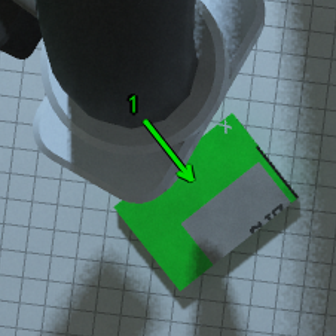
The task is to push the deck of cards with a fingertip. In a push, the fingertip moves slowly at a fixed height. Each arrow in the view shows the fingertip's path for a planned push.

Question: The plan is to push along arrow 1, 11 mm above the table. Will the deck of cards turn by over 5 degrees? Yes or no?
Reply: No
